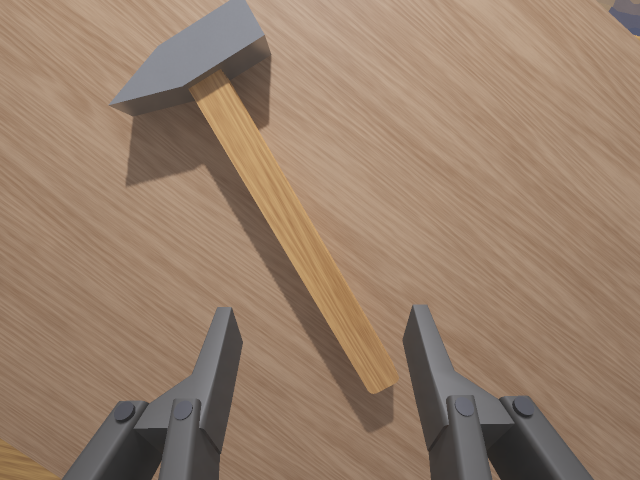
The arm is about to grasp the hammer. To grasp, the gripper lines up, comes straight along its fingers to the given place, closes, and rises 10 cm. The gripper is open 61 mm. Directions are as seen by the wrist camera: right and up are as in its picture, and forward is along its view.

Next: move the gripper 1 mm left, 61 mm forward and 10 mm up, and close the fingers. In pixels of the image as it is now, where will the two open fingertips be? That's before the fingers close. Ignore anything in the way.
(264, 277) and (376, 276)

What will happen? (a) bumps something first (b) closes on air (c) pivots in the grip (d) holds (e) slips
c

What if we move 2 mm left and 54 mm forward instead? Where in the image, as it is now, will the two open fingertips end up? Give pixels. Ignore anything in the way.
(260, 298) and (376, 297)

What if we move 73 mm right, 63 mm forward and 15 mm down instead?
(398, 323) and (508, 321)

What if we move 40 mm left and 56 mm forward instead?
(190, 298) and (304, 296)

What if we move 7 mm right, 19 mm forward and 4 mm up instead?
(265, 304) and (410, 302)

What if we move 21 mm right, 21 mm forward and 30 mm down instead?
(299, 382) and (442, 380)

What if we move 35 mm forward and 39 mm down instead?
(256, 390) and (387, 388)
